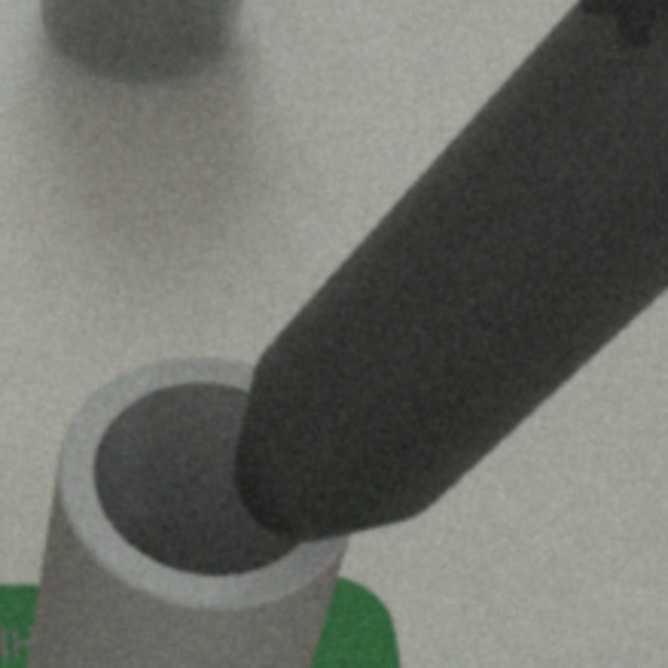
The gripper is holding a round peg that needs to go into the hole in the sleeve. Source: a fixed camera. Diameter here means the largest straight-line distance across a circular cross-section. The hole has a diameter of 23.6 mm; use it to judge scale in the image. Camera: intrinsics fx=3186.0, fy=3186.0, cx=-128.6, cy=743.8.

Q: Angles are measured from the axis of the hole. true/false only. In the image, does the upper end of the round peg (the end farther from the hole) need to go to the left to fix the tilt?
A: true

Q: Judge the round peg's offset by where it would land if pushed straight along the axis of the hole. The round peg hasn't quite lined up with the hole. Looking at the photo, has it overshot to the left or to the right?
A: It has overshot to the right.

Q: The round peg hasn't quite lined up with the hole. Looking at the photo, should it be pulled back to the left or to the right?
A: It should be pulled back to the left.

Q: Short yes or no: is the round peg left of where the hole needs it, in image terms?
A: No
